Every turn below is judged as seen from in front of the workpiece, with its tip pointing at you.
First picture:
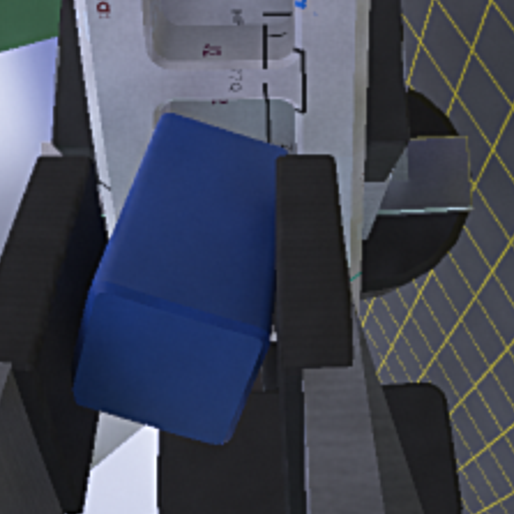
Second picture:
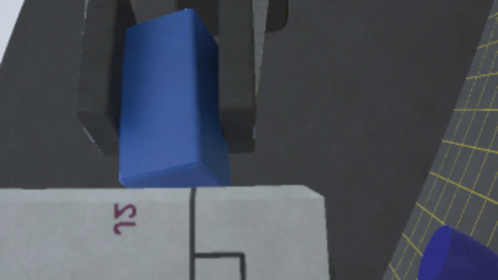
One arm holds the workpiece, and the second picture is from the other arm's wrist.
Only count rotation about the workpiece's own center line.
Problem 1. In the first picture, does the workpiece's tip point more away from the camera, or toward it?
away

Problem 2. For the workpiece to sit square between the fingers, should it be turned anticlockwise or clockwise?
clockwise
